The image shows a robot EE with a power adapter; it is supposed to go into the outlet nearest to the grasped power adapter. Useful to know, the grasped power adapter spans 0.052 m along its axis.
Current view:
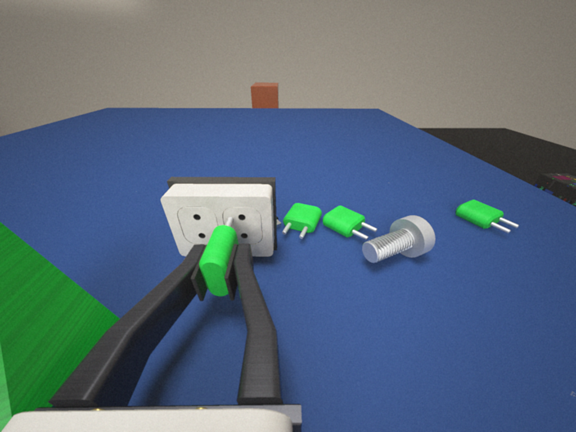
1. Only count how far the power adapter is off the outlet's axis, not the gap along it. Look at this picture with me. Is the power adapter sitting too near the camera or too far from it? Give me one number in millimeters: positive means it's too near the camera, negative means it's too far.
-3.1 mm
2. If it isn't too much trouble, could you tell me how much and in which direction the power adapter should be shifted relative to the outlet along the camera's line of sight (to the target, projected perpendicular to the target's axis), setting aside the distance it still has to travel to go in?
3.1 mm toward the camera
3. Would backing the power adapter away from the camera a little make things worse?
Yes
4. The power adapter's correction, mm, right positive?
7.4 mm
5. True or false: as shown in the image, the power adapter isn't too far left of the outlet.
False
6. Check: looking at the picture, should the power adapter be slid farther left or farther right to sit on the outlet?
Farther right
